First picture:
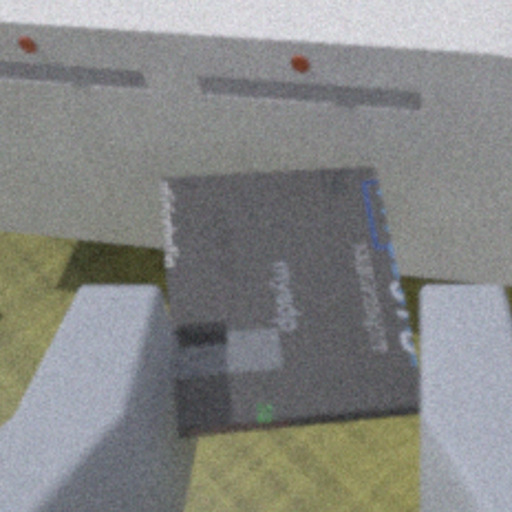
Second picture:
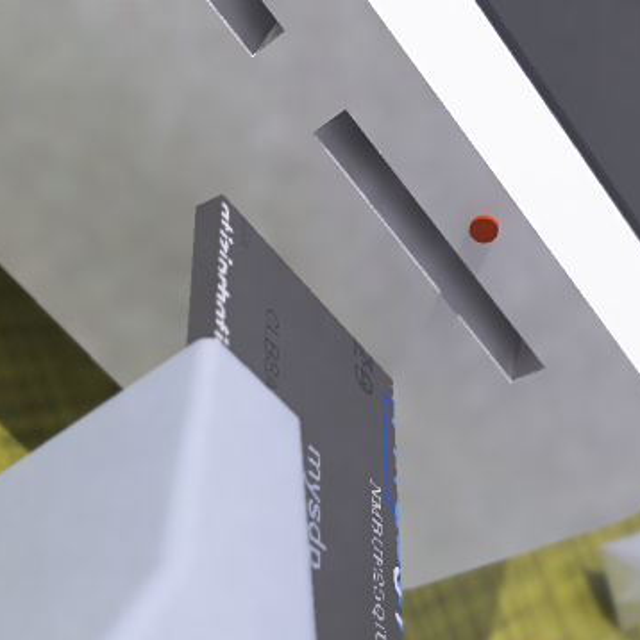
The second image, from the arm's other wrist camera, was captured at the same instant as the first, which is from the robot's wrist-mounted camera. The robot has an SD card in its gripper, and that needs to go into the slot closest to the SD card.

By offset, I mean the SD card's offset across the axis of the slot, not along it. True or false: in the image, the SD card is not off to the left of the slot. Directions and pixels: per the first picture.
False
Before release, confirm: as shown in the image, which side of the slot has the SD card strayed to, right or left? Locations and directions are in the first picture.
Left
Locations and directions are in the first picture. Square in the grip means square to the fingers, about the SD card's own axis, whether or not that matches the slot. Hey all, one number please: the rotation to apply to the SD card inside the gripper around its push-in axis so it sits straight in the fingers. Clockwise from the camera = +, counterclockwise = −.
-7°
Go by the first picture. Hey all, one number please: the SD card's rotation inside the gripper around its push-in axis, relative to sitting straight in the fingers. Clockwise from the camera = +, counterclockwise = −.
7°
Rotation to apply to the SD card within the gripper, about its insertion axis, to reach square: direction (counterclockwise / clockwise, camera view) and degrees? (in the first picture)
counterclockwise, 7°
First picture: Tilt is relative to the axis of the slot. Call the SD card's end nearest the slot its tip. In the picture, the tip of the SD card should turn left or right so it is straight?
right
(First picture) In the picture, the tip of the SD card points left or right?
left
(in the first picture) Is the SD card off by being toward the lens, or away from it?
Away from the lens, 8.1 mm.
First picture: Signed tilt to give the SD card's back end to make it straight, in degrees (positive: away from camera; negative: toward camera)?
+10°
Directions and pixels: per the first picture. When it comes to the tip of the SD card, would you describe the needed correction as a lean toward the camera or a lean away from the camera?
Toward
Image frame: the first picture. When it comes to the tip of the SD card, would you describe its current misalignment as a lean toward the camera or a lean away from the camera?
Away
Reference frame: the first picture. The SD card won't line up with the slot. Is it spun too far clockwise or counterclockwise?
It's spun 12° too far clockwise.
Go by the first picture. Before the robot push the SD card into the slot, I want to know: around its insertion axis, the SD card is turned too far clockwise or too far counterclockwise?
Too far clockwise
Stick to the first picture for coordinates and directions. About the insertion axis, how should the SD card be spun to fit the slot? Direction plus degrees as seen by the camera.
CCW 12°
